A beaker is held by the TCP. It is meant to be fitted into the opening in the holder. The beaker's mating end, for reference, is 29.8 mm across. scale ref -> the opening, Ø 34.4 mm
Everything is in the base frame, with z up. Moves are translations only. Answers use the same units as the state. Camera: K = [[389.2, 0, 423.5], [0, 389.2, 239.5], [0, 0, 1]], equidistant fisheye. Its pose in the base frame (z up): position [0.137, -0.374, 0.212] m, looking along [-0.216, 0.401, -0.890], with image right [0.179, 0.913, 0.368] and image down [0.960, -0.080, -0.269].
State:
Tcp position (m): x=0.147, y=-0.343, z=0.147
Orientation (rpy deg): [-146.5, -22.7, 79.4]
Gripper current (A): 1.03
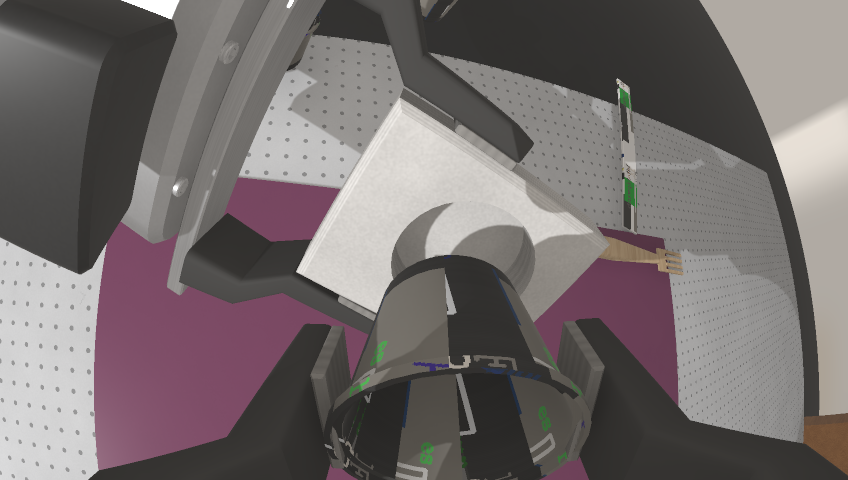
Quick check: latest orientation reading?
[-146.5, -22.7, 79.4]

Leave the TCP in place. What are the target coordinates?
x=0.147, y=-0.343, z=0.147

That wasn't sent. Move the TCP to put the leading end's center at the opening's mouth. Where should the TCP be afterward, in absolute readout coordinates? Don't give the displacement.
x=0.137, y=-0.336, z=0.144
